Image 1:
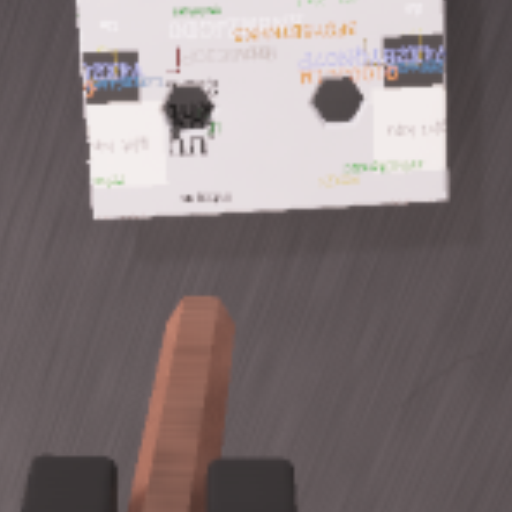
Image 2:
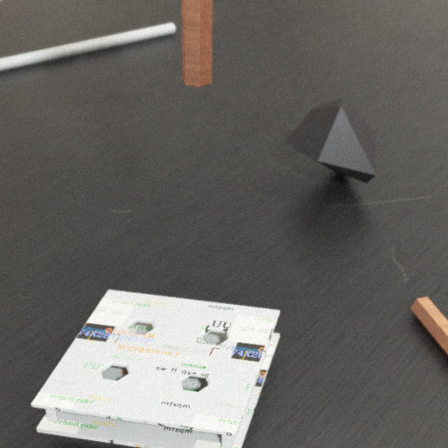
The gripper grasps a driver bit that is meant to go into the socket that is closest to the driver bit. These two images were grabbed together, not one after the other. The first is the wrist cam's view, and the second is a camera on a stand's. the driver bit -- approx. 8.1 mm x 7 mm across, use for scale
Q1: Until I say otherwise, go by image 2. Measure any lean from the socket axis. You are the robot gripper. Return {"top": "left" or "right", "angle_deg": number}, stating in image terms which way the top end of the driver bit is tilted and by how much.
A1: {"top": "right", "angle_deg": 2.7}
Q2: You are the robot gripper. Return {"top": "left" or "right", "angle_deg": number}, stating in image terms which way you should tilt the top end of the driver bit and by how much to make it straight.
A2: {"top": "left", "angle_deg": 2.7}
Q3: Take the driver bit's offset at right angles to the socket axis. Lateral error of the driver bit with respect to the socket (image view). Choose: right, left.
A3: Left
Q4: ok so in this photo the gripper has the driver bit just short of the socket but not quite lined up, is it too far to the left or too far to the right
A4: too far to the left
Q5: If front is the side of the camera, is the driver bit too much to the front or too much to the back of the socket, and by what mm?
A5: Too much to the back, 4.7 mm.
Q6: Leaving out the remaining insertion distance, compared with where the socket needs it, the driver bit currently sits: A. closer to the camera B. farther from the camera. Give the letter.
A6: B
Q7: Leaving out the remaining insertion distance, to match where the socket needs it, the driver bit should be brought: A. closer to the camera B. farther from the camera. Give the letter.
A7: A
